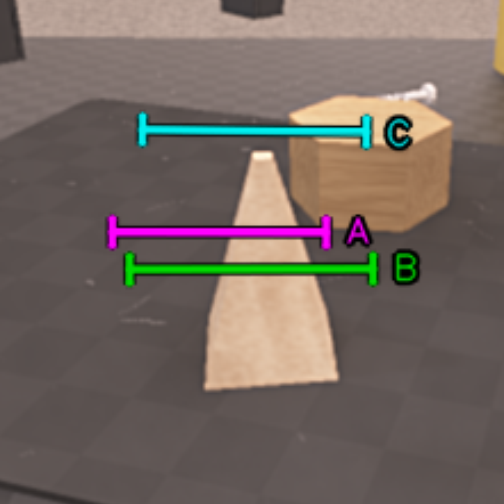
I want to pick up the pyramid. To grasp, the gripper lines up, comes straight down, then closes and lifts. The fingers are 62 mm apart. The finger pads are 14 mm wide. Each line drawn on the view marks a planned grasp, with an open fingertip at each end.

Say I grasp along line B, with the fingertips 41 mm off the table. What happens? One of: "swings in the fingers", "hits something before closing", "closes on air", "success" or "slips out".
closes on air
